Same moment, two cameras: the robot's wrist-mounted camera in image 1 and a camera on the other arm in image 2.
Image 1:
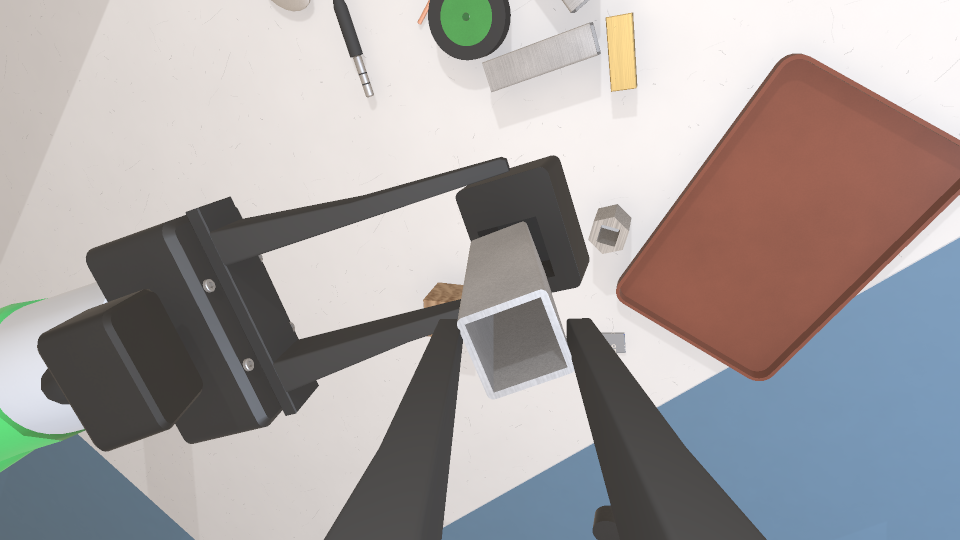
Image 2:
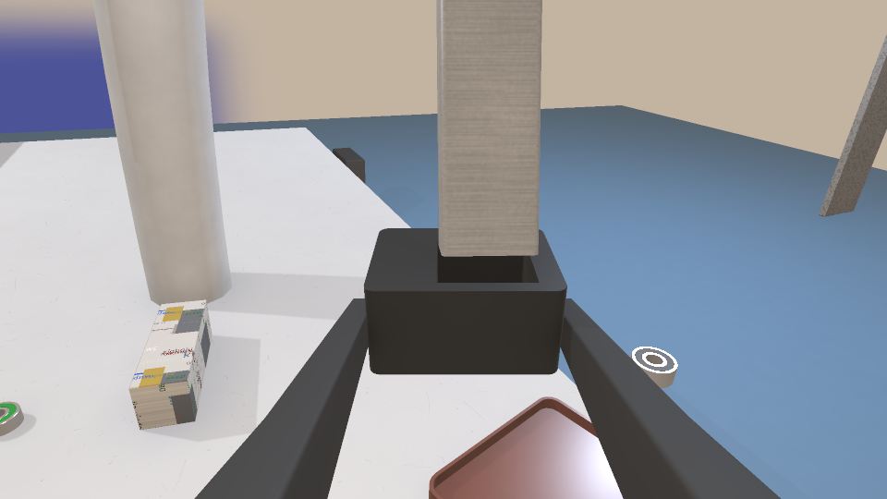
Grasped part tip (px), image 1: (507, 258)
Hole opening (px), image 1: (515, 253)
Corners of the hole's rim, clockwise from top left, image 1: (477, 231), (535, 216), (555, 276), (497, 288)
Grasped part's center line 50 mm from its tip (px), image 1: (512, 308)
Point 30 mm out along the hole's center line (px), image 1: (490, 288)
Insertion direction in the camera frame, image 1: [0.31, -0.36, 0.88]
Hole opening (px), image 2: (484, 260)
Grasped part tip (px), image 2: (484, 249)
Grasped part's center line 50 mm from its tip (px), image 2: (485, 13)
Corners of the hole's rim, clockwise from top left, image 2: (437, 240), (524, 240), (539, 282), (436, 282)
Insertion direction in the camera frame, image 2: [0.00, 0.91, 0.42]
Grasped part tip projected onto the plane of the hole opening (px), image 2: (484, 263)
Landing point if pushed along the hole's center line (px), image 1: (510, 254)
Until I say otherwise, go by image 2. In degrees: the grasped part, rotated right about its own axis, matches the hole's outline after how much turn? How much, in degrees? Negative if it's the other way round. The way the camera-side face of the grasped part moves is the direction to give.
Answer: -2.6
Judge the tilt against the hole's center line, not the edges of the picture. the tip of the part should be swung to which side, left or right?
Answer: left
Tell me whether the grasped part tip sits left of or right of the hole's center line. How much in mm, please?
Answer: Right, 0.1 mm
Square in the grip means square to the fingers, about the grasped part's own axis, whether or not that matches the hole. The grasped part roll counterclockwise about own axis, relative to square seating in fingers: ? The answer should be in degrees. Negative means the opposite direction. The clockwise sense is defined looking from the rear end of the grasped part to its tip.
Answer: +20.8
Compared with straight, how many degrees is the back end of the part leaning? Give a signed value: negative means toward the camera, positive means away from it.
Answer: +17.6°
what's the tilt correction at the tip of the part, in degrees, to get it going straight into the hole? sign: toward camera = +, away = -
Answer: -17.6°
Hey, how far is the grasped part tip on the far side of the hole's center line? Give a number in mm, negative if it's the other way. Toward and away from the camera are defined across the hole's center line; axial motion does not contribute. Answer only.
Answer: -1.9
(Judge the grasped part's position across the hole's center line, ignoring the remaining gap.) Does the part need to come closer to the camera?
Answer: No.
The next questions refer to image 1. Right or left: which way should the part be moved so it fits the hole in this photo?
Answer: right
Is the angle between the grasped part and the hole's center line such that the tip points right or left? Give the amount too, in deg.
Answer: Left, 16.5 degrees
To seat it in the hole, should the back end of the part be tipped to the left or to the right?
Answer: left
